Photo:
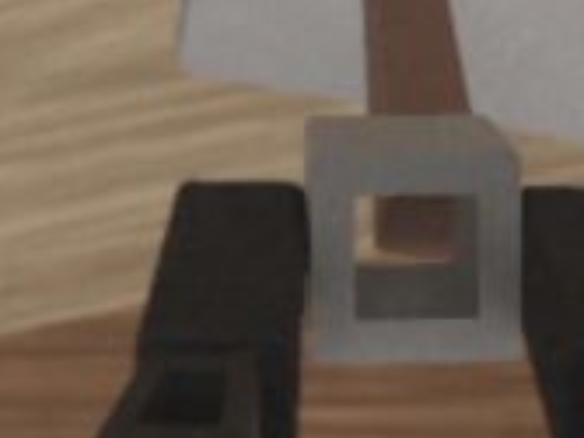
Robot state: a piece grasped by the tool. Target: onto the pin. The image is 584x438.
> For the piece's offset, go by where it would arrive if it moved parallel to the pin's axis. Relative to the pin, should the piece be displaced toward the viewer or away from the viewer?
Away from the viewer

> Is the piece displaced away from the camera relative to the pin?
No

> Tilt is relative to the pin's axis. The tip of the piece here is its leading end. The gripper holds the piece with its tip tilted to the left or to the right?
The tip is tilted to the left.

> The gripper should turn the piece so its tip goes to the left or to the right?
So the tip goes to the right.

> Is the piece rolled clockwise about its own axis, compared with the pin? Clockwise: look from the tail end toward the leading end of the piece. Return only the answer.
no

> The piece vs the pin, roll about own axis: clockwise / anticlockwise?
anticlockwise

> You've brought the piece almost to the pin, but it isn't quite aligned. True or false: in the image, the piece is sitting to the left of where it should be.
True

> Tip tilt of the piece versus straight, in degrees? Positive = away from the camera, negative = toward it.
+17°

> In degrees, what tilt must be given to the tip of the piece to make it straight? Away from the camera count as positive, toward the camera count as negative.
-17°
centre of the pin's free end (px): (429, 218)
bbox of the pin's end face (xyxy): [374, 170, 486, 266]
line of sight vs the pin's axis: 36°
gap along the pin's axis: 4.9 mm
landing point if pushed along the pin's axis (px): (394, 174)
